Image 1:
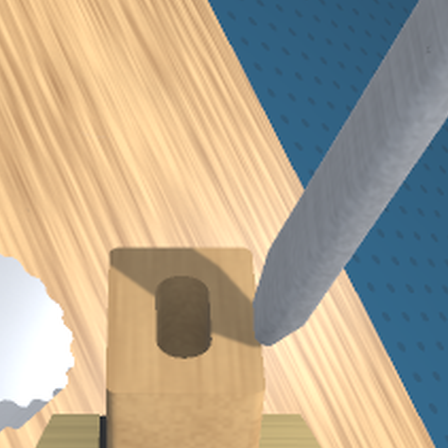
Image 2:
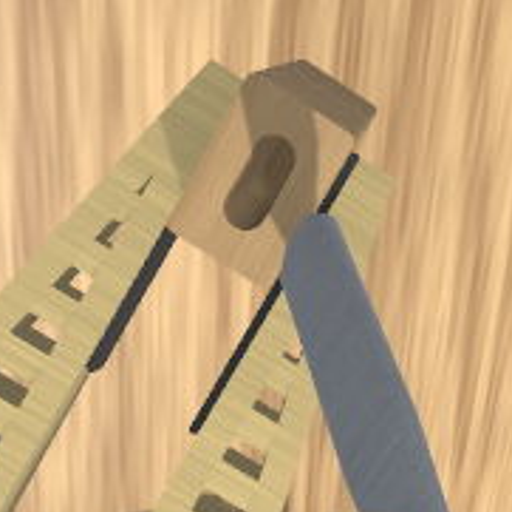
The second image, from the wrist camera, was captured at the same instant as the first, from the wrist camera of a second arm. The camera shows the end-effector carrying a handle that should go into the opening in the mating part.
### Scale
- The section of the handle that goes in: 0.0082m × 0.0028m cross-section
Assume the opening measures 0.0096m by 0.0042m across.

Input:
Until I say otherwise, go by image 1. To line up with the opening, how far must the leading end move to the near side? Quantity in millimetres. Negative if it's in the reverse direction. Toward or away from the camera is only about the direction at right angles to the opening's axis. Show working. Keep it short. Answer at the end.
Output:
Leading end at (263, 321), opening at (183, 315)
Gap along the axis ≈ 1.0 mm
Pushed straight in, it lands at (262, 331)
Its miss has a component of 10.8 px to the near side
Scale that way ≈ 8.68 px/mm
Offset = 10.8 / 8.68 = 1.2 mm
=> -1.2

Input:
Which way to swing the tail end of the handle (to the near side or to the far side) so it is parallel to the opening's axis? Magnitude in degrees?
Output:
far side, 5°

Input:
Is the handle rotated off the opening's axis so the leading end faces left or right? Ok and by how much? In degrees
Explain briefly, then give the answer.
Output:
Leading end at (263, 321)
20 mm back along its center line: (399, 111)
If it were straight, that would be at (289, 73)
The difference has a component of 111.9 px right
At about 16.38 px/mm, that's 111.9 / 16.38 = 6.8 mm
Its tail end leans asin(6.8 / 20) = 20° that way, so its leading end points left
=> left, 20°
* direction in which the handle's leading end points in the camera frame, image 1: [-0.33, 0.53, 0.78]
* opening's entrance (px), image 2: (259, 183)
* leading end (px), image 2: (302, 235)
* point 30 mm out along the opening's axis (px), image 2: (215, 221)
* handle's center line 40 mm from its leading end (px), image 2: (380, 446)
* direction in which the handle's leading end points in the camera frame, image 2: [-0.21, -0.60, 0.78]
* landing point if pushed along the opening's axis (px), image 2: (303, 233)

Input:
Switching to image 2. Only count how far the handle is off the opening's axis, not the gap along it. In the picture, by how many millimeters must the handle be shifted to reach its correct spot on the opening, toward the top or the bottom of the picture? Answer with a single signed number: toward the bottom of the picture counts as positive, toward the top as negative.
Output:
-4.7 mm

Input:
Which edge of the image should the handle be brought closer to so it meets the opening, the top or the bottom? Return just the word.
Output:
top
